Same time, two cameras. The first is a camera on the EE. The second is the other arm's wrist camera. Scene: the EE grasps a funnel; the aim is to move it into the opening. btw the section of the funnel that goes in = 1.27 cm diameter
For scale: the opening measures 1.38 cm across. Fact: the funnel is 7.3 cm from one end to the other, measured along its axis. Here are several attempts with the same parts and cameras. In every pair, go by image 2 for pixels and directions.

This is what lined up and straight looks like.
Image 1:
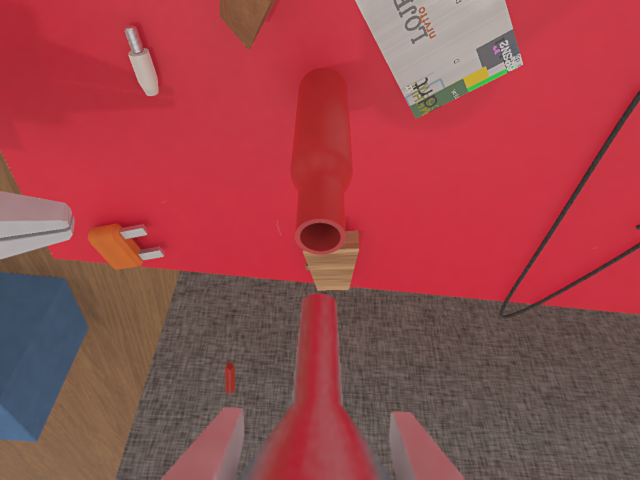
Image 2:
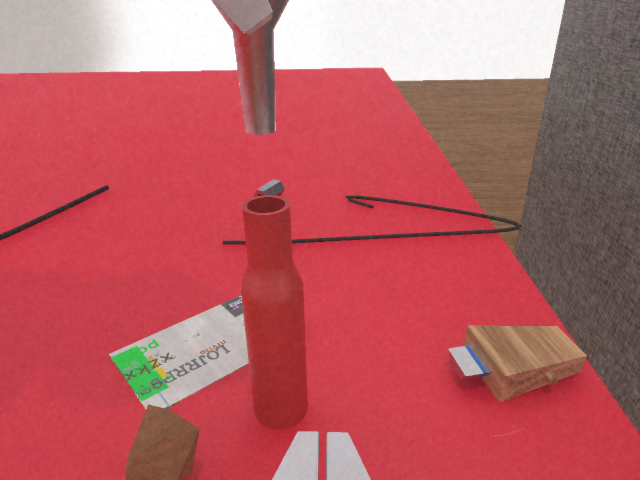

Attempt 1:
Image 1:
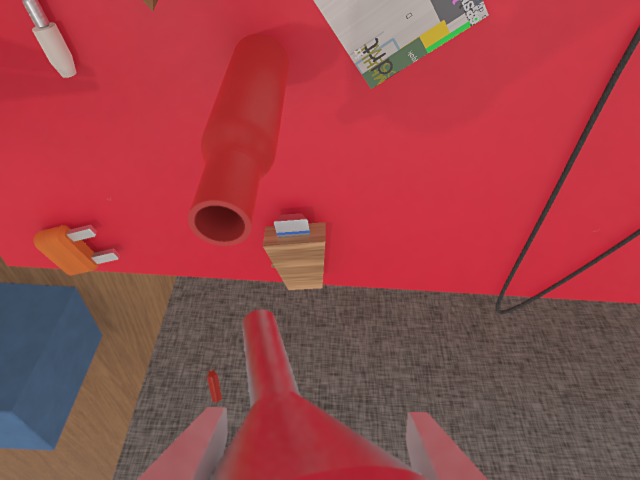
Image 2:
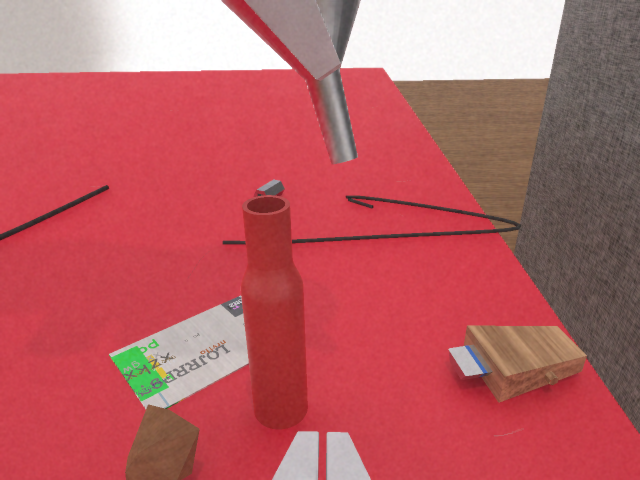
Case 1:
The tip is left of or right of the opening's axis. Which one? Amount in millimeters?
right, 29.1 mm
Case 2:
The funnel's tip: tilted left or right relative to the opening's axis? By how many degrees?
right, 14°
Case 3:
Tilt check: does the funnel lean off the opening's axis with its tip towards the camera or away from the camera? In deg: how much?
towards, 16°
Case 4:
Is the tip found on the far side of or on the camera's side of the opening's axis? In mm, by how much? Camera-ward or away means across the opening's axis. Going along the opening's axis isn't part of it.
far side, 10.4 mm
